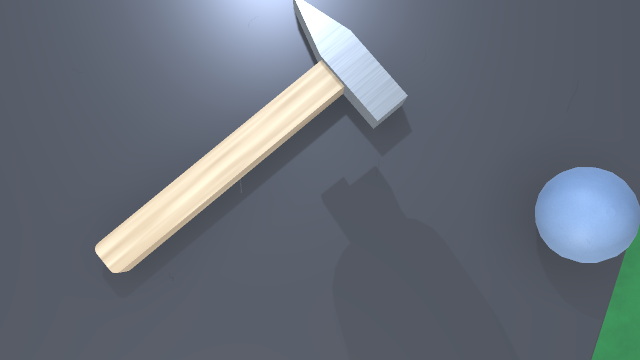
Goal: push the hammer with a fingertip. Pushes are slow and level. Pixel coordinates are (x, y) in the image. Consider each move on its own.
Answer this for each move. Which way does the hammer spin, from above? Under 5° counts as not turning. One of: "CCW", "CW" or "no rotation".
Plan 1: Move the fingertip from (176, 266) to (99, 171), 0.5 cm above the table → CW
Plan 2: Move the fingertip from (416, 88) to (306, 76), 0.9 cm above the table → CW
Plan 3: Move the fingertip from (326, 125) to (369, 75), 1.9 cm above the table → CCW
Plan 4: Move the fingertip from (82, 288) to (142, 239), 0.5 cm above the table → no rotation
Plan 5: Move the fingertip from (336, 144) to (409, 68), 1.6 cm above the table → CCW
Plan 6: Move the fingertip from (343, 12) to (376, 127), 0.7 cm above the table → CW
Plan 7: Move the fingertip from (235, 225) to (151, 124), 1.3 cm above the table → CW
